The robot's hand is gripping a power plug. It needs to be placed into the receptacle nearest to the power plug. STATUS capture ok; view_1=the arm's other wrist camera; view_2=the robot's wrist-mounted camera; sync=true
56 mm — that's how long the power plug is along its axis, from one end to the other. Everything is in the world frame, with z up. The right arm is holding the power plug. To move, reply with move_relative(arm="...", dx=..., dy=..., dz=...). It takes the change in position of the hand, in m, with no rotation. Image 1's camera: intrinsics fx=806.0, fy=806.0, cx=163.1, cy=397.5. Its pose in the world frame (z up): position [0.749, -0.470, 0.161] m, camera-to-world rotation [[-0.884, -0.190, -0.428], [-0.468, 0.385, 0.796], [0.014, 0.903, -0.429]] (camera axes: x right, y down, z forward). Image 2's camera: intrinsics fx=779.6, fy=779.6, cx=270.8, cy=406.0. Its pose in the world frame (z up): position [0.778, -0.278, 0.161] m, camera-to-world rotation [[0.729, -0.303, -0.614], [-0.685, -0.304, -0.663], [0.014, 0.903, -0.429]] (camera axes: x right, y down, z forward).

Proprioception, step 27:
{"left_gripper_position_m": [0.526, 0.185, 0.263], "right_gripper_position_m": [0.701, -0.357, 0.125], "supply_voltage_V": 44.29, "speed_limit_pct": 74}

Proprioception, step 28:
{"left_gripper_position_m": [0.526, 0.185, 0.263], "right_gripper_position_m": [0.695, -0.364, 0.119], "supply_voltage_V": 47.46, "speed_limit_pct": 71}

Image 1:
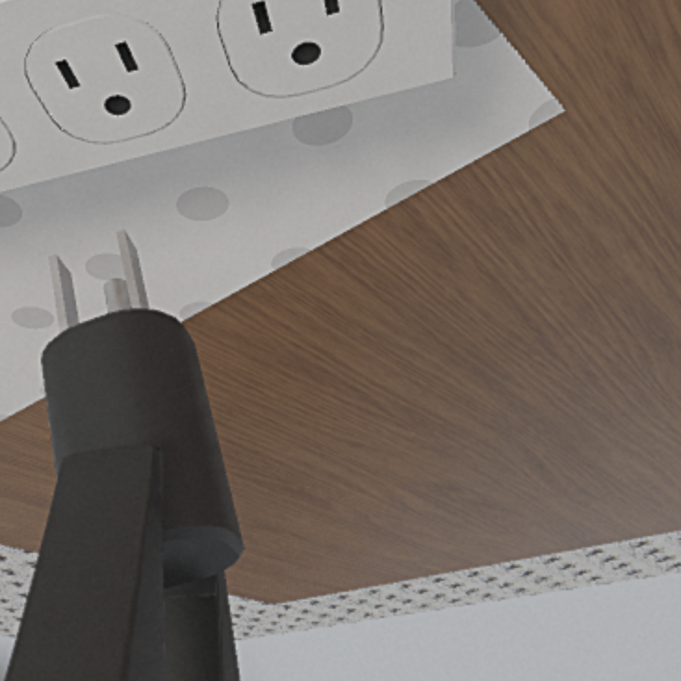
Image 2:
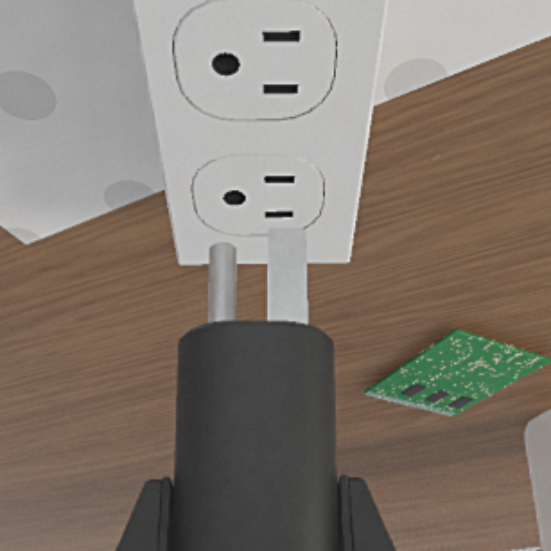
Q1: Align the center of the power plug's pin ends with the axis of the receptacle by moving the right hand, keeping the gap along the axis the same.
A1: move_relative(arm="right", dx=0.000, dy=0.000, dz=0.000)
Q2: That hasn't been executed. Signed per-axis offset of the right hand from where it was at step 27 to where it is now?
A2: [-0.006, -0.007, -0.006]
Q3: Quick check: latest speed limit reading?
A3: 71%
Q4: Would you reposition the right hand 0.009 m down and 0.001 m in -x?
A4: move_relative(arm="right", dx=-0.001, dy=0.000, dz=-0.009)
